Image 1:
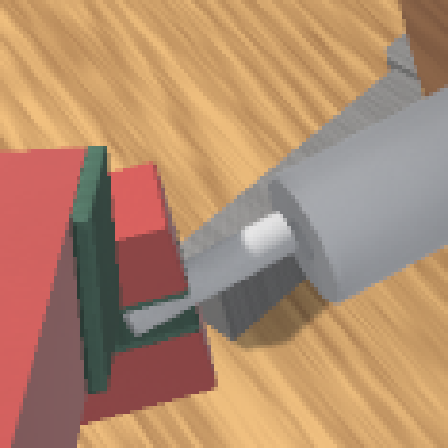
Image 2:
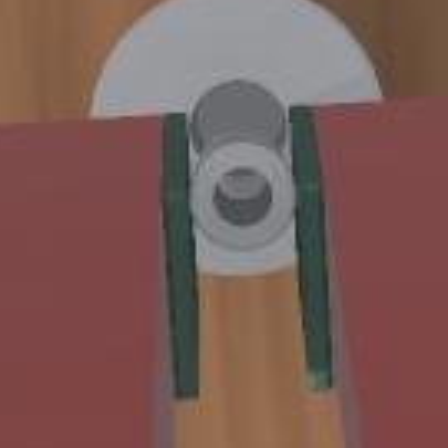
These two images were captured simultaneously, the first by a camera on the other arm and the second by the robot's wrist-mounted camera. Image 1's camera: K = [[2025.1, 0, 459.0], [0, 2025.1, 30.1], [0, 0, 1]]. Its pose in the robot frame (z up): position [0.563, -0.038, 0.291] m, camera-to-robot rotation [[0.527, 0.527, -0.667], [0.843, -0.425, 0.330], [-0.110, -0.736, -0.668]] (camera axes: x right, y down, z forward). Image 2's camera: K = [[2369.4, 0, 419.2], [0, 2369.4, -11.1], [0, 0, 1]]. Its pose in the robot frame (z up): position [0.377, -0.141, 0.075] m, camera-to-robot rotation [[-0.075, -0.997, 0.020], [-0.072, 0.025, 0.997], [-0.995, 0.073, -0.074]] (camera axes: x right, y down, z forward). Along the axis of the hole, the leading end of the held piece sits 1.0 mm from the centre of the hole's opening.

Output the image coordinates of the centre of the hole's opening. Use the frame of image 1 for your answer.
(302, 241)

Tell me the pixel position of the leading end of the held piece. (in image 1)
(286, 231)

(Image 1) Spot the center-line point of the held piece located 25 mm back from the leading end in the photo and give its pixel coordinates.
(132, 313)

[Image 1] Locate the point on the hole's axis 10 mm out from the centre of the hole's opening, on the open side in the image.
(242, 273)

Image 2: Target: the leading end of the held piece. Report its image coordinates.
(241, 174)

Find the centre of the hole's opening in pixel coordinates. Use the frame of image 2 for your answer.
(238, 128)

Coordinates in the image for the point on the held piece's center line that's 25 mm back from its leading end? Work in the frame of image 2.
(242, 196)

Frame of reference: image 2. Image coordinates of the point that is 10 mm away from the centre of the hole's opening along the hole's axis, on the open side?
(237, 133)

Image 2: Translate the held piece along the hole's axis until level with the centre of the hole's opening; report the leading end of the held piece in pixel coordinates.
(241, 174)

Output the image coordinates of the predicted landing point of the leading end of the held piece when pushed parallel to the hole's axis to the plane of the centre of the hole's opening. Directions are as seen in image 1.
(292, 228)

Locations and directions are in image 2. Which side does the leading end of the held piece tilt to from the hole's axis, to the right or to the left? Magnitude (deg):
0 deg

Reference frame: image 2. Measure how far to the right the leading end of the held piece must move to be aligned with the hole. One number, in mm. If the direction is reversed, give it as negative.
-0.2

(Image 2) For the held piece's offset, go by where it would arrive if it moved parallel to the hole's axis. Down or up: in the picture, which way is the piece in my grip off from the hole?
down

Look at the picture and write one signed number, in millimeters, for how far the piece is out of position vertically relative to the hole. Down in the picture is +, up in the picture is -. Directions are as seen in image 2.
+3.2 mm

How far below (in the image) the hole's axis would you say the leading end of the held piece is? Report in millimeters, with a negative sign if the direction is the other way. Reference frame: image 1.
-2.4

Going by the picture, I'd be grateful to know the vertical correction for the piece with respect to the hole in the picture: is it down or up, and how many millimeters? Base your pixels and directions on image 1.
Down, 2.4 mm
